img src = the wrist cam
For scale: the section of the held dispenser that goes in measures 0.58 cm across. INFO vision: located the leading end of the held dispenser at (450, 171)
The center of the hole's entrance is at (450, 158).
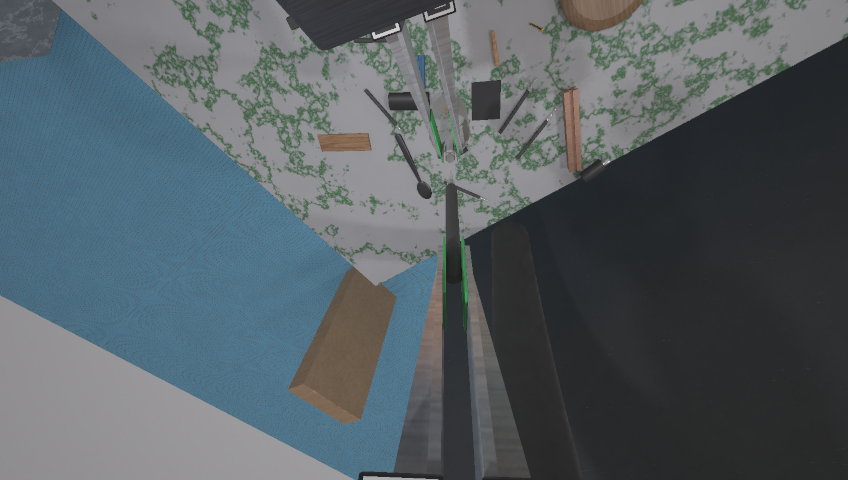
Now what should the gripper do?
It's lined up and straight, so push it straight in.

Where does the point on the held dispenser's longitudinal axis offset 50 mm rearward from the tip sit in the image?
(452, 213)

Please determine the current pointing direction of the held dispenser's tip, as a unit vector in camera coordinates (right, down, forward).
[0.05, -0.61, 0.79]

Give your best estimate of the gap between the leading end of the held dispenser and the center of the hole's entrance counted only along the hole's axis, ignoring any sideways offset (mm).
21.0 mm

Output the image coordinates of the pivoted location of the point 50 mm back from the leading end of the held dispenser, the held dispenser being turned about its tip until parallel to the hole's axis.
(452, 213)

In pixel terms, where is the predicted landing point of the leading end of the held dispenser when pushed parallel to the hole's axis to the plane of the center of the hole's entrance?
(450, 158)
